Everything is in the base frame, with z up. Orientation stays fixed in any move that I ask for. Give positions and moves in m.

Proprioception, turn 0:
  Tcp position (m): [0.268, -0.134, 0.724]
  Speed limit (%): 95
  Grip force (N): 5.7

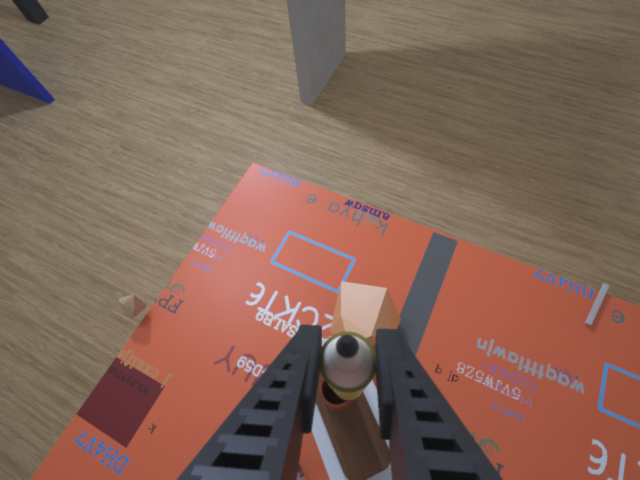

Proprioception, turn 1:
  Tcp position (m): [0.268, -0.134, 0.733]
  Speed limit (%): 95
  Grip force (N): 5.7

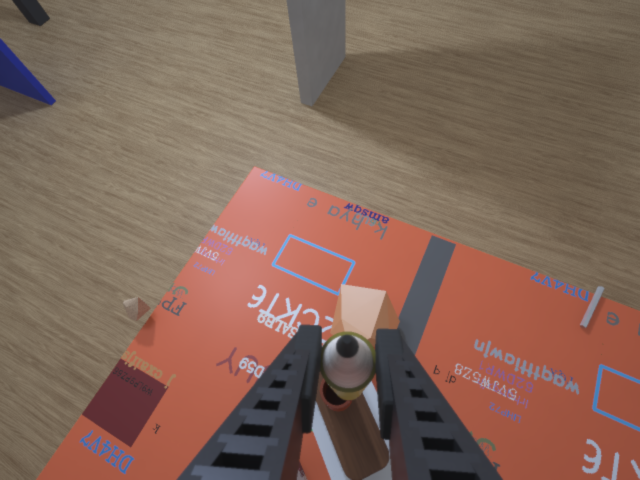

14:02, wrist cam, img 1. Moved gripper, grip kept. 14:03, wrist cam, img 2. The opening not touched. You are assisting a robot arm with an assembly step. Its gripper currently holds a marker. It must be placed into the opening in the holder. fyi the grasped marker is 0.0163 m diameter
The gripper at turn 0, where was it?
[0.268, -0.134, 0.724]
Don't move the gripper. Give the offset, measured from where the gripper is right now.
[0.000, 0.000, 0.000]
